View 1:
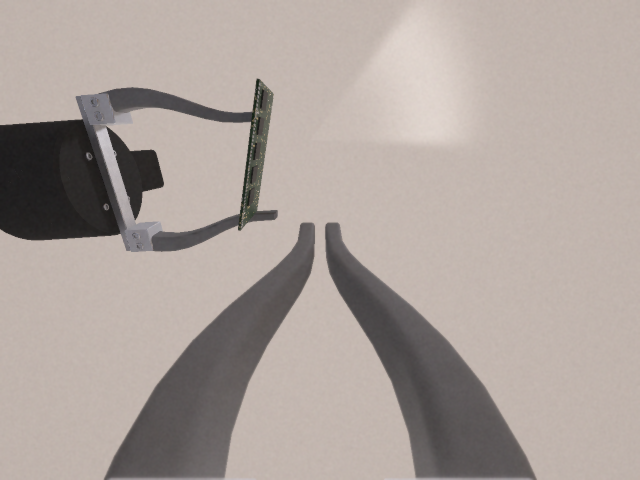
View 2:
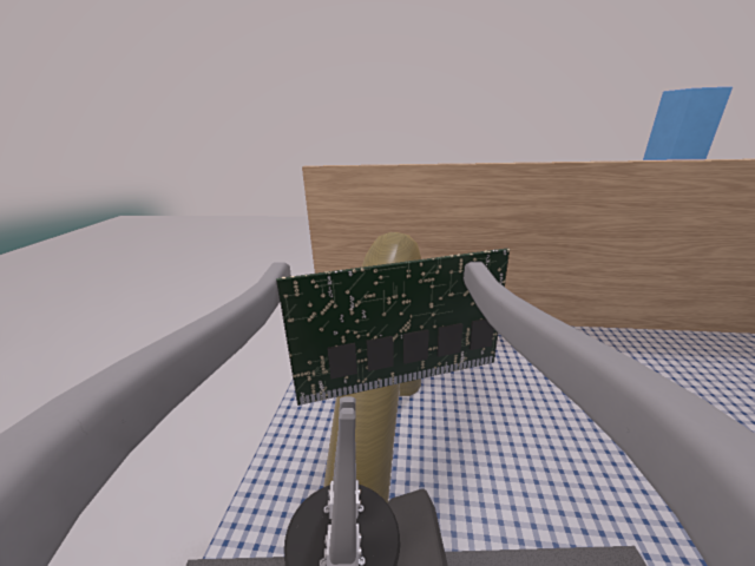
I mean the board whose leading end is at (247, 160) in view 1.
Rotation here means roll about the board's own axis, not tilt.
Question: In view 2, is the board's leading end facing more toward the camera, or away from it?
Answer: Away
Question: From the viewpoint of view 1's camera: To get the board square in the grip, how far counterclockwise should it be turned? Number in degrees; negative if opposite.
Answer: 16
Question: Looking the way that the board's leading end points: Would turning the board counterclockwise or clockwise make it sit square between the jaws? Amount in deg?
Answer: 16° clockwise
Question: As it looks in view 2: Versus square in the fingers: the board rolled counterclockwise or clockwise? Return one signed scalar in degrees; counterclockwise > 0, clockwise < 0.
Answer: 16
